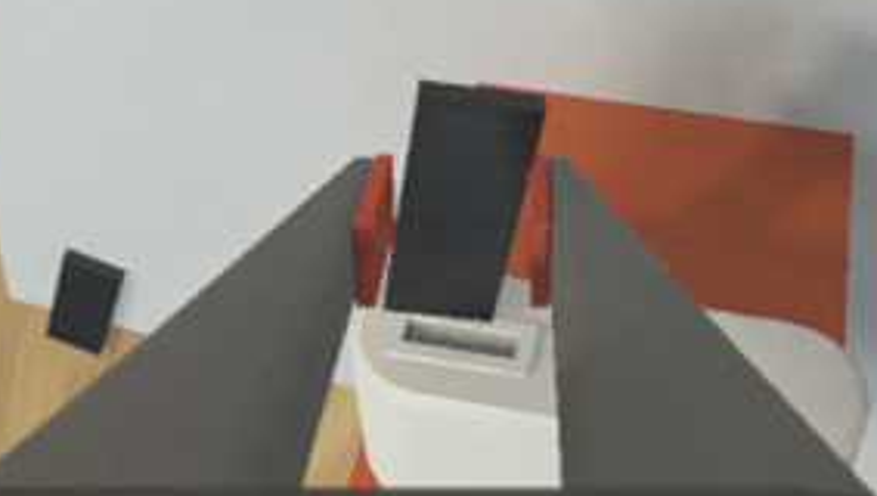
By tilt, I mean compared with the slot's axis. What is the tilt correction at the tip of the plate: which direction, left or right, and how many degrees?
Right, 10.0°

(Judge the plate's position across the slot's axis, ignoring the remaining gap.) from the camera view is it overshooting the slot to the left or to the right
to the left

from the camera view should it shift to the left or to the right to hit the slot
to the right

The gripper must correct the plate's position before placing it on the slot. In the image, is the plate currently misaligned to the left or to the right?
To the left

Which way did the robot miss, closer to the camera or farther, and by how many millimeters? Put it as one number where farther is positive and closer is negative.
+3.0 mm

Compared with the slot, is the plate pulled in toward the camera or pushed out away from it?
Pushed out

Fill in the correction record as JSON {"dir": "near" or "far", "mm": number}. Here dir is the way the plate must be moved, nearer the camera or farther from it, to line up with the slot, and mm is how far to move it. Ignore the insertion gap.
{"dir": "near", "mm": 3.0}

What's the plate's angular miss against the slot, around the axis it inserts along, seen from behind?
11.3 degrees counterclockwise

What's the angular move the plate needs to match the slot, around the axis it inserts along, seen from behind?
11.3 degrees clockwise
